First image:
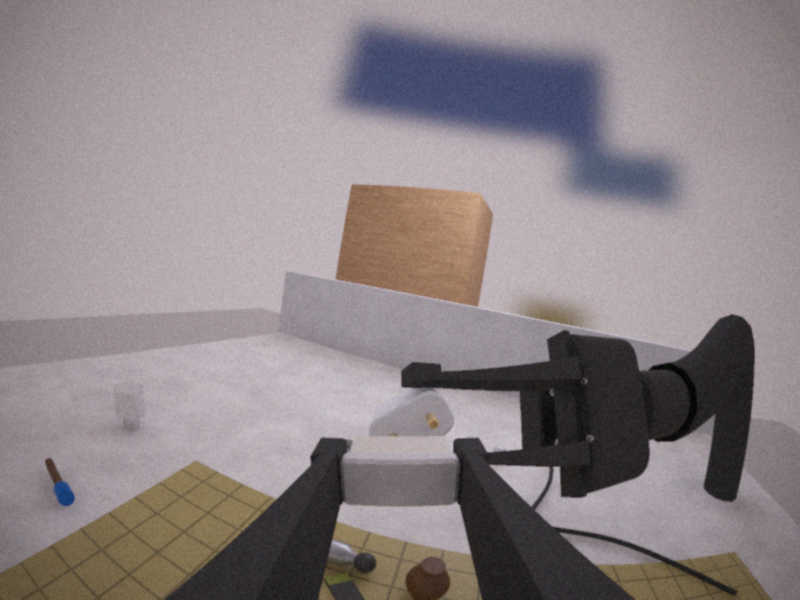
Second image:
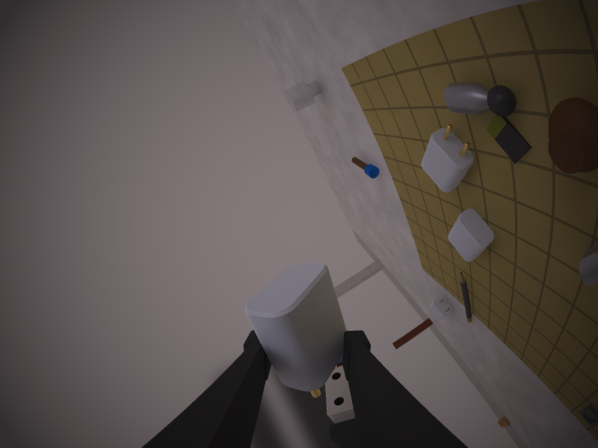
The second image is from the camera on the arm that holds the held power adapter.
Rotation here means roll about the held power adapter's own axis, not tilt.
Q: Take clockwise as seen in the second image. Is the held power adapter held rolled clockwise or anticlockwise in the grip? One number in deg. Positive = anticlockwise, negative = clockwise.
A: -30

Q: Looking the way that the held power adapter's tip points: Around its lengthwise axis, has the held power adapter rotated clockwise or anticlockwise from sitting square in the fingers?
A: clockwise

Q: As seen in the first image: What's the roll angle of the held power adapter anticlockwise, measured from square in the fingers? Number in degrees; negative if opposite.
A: 30

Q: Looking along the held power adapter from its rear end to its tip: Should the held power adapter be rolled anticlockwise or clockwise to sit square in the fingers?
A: anticlockwise
